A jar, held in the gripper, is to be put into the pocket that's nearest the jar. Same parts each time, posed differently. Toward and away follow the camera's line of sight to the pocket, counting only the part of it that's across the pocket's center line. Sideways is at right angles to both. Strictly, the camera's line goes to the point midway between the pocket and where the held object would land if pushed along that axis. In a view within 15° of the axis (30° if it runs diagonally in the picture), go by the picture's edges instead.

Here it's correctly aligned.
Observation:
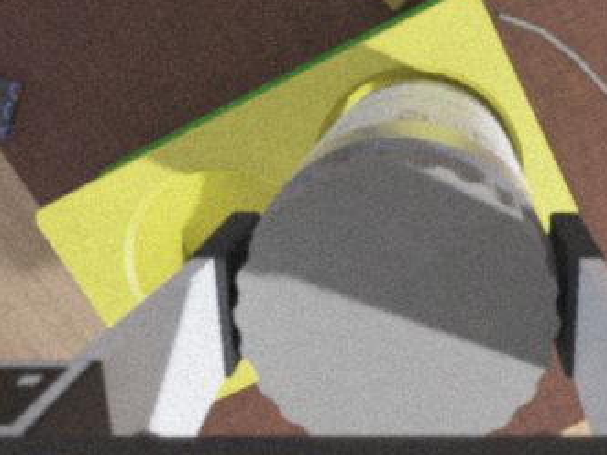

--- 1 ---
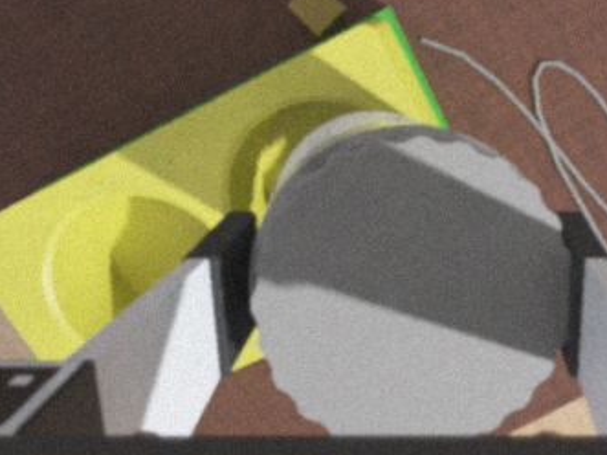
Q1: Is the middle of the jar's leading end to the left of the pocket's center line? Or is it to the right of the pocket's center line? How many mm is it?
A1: 15 mm right
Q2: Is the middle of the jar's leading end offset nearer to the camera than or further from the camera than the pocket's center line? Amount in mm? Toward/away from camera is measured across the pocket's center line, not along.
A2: 8 mm nearer
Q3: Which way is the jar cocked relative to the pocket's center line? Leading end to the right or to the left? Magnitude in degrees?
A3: 6 degrees left
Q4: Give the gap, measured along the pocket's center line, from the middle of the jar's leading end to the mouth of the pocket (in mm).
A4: 10

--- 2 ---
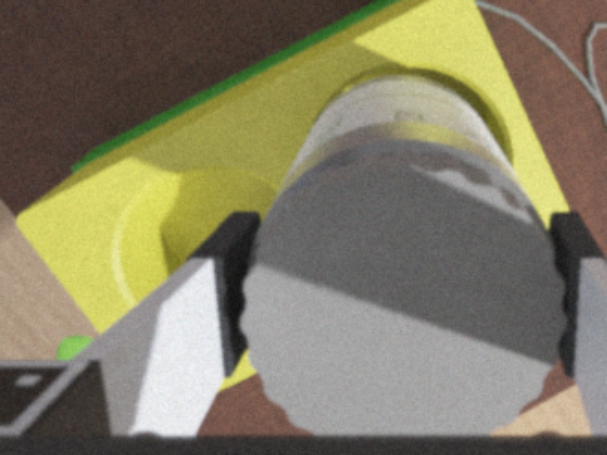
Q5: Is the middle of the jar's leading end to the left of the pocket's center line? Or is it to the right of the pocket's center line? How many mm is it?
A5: 3 mm left
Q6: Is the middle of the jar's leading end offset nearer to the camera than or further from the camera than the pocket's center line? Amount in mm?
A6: 1 mm nearer
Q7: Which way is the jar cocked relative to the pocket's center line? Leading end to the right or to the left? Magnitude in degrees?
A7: 1 degree right
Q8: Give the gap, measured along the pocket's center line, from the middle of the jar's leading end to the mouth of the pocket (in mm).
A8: 5
